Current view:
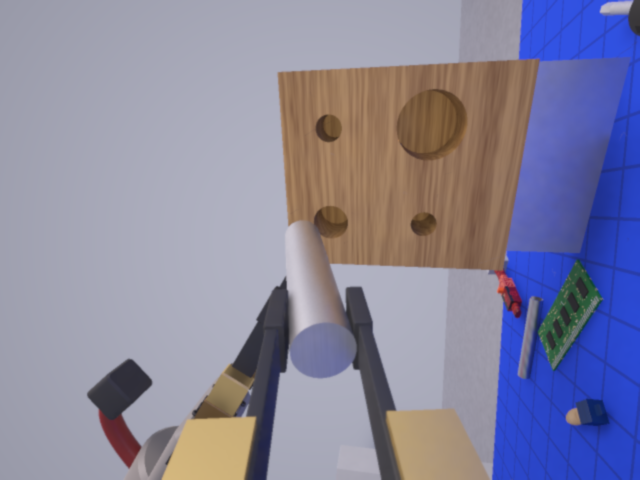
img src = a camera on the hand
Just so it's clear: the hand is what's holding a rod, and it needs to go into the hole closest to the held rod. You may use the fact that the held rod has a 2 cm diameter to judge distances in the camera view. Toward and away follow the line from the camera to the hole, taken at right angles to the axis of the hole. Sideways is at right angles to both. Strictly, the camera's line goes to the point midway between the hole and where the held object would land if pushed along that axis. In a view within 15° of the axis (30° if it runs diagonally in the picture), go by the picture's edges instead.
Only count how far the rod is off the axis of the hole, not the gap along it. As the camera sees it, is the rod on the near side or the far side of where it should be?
the far side
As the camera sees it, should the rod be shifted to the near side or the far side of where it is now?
the near side
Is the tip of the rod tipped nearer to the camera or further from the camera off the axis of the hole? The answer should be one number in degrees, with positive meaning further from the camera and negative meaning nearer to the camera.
+8
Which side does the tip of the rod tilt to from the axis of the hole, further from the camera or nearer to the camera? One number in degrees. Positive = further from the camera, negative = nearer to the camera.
+8
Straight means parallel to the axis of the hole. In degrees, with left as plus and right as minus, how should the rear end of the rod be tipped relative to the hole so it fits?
+13°
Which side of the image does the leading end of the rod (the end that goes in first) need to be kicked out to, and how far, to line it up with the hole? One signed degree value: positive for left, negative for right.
-13°
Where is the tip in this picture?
[302, 237]
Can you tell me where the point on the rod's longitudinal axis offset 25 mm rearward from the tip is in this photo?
[305, 253]
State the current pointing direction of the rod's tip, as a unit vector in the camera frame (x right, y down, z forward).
[-0.11, -0.34, 0.93]
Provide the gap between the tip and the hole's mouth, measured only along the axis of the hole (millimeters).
15.4 mm
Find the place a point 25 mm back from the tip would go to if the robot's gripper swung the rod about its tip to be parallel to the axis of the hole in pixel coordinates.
[292, 255]
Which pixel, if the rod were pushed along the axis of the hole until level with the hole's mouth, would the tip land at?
[307, 228]
